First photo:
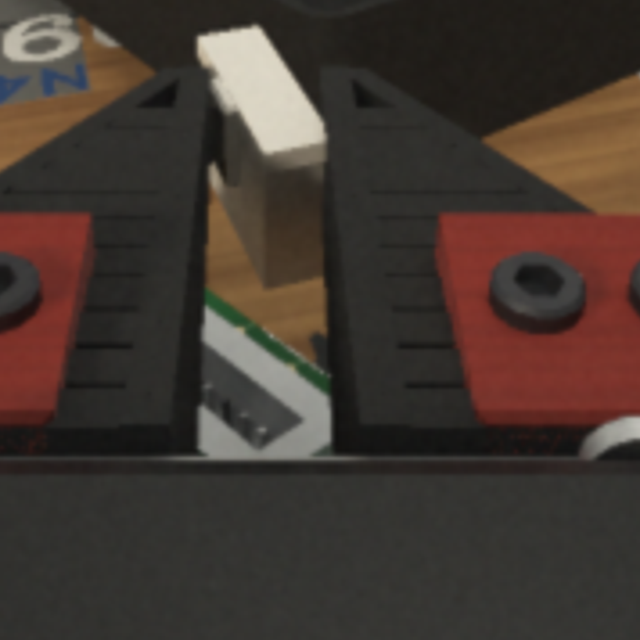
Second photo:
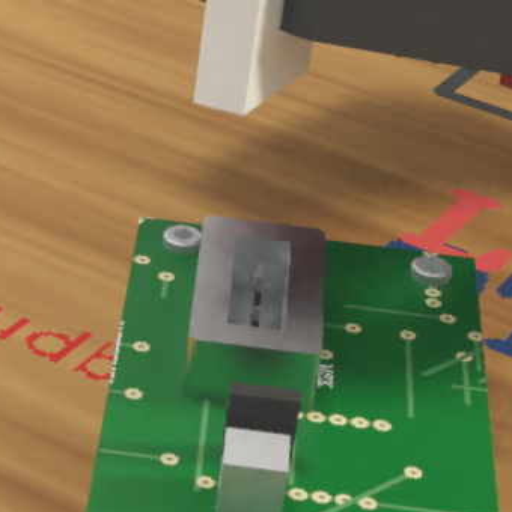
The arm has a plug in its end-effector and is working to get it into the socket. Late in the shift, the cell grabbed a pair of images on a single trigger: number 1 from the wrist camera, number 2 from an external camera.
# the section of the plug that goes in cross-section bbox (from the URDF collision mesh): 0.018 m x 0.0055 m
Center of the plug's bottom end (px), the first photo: (261, 224)
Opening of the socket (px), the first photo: (224, 388)
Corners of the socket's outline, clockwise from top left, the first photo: (148, 359), (194, 333), (306, 420), (257, 451)
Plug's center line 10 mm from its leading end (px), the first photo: (261, 138)
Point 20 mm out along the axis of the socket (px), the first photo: (205, 225)
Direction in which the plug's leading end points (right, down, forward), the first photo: [0.00, 0.85, 0.53]
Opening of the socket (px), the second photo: (260, 281)
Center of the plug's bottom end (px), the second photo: (252, 88)
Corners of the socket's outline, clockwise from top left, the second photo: (236, 235), (290, 242), (285, 330), (227, 323)
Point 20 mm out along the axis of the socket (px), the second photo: (285, 113)
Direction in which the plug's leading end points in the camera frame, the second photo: [-0.09, 0.87, 0.48]
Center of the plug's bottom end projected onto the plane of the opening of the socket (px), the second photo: (228, 258)
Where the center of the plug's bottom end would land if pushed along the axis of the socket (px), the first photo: (276, 391)
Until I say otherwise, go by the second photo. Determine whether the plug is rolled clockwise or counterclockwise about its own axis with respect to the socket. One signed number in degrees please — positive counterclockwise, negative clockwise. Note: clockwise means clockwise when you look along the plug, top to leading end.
-21
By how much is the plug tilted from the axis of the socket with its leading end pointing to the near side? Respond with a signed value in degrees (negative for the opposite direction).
7
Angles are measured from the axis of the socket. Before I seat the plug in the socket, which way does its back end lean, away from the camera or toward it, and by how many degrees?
Away from the camera, by 7 degrees.
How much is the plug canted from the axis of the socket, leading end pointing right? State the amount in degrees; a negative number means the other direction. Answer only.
0
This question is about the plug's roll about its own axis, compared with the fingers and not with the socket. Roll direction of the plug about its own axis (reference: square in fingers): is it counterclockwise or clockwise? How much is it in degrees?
19 deg counterclockwise
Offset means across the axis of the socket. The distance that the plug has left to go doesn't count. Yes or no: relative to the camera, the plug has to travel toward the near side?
Yes
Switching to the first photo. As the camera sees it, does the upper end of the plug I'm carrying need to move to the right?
No
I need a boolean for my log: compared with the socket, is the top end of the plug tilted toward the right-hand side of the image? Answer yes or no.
yes
